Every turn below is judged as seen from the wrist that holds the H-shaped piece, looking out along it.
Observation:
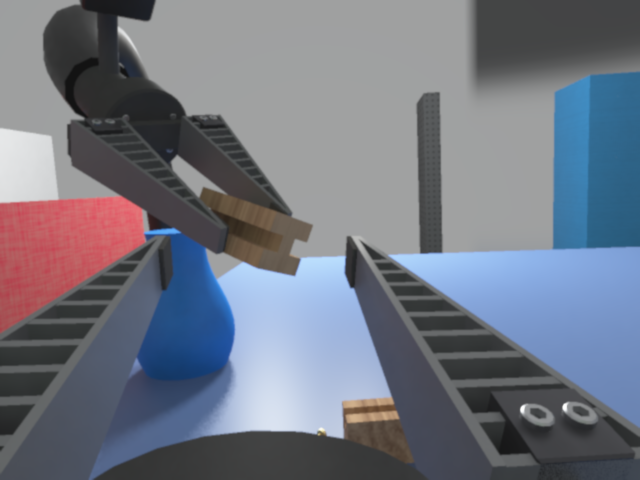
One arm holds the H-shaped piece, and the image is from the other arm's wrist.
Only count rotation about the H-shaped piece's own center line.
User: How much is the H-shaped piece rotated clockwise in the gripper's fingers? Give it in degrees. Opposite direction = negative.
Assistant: -25

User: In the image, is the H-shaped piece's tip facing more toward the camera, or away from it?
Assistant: toward
